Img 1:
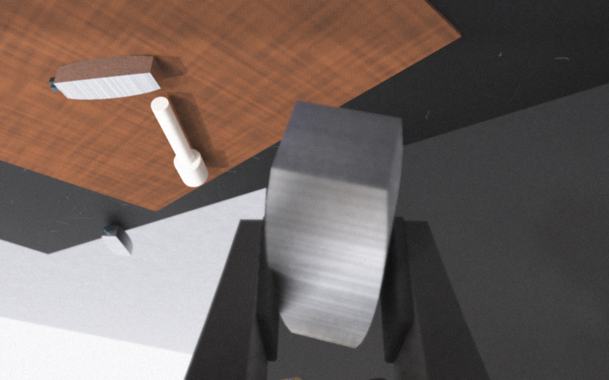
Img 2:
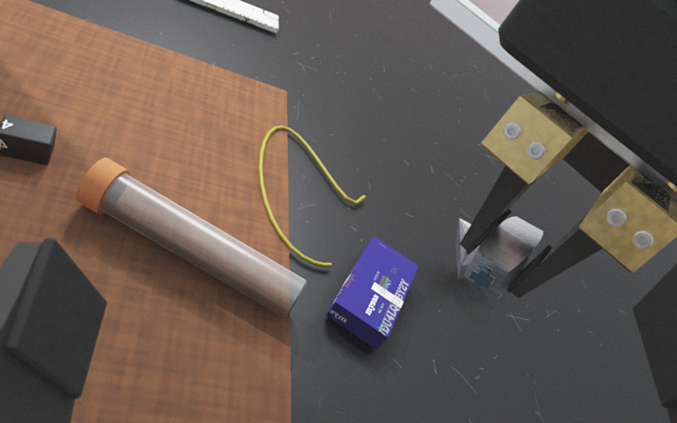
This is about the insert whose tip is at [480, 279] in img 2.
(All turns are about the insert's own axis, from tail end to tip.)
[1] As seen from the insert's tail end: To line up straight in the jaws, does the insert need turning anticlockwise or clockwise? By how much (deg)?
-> anticlockwise, 13 degrees

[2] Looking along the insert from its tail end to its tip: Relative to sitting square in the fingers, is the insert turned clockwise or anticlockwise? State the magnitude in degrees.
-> clockwise, 13 degrees

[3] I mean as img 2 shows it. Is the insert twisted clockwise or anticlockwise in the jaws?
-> anticlockwise

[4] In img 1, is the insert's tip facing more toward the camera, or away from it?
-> away

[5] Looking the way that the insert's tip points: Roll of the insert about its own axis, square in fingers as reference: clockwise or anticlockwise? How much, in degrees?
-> clockwise, 13 degrees
